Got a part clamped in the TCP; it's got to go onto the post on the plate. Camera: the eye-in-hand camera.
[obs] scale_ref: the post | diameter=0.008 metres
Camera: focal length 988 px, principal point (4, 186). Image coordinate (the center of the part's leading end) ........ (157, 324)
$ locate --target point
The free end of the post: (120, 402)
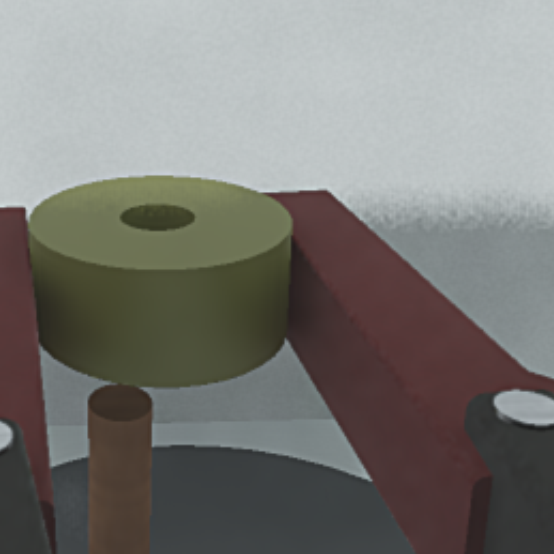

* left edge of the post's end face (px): (88, 400)
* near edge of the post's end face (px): (119, 421)
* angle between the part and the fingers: 90 degrees
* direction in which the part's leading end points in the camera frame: [0.05, 0.94, 0.33]
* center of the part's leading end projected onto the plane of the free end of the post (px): (155, 400)
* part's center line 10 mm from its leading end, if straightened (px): (159, 249)
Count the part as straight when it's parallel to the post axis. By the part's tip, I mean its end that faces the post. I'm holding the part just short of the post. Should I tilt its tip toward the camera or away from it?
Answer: Away from the camera.
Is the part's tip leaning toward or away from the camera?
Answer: It's leaning toward the camera.
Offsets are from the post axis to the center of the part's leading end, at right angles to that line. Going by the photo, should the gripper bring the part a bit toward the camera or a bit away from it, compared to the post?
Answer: A bit toward the camera, 0.8 mm.
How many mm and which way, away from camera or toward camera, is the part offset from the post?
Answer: 0.8 mm away from the camera.
